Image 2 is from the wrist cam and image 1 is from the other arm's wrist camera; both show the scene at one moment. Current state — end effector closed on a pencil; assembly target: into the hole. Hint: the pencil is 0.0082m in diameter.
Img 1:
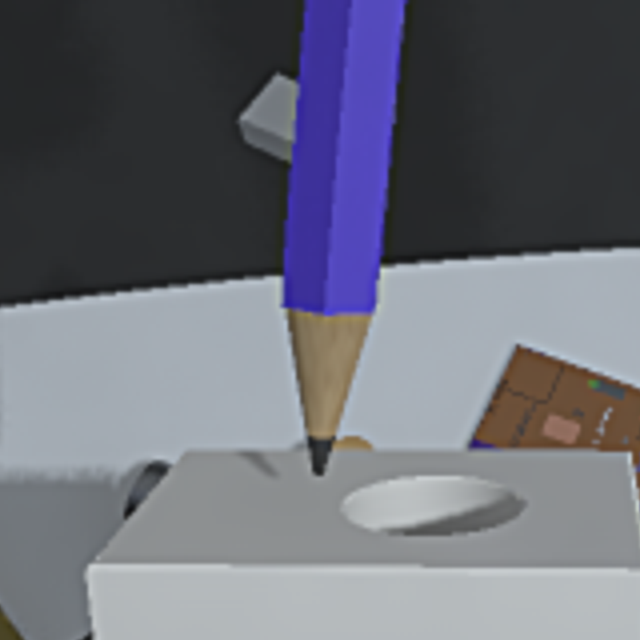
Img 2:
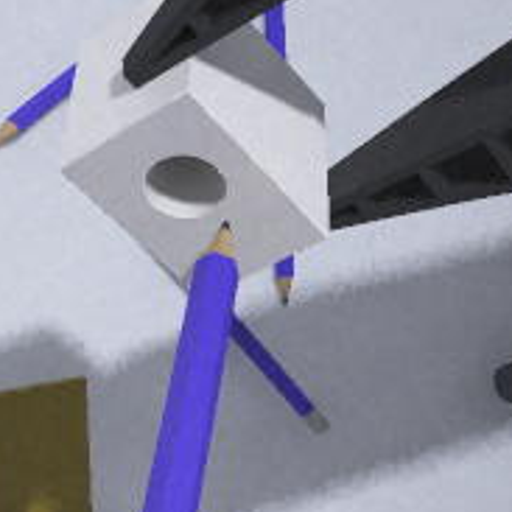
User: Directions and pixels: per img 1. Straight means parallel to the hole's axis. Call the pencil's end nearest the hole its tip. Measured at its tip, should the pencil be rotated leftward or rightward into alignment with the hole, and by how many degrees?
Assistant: Rightward, 6°

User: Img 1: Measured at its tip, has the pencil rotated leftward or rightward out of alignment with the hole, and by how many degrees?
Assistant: Leftward, 6°

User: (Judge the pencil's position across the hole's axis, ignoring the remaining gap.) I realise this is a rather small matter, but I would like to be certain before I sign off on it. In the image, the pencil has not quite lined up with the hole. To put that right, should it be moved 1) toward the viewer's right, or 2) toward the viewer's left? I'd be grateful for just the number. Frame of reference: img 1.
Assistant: 1

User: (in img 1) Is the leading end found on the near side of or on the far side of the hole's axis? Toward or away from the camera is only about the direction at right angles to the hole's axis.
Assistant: Near side

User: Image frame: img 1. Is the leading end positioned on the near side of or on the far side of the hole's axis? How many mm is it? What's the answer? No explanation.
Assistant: 1.5 mm to the near side
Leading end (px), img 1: [318, 474]
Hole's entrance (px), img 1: [433, 504]
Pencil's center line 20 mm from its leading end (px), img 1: [336, 224]
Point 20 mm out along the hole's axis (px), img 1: [429, 260]
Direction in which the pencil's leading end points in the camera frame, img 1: [-0.11, 0.94, 0.33]
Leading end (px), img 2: [226, 222]
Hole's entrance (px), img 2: [184, 187]
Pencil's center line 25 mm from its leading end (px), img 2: [209, 311]
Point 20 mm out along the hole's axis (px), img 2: [178, 261]
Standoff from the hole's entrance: 3.3 mm
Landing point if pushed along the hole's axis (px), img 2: [226, 210]
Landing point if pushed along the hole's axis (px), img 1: [320, 514]
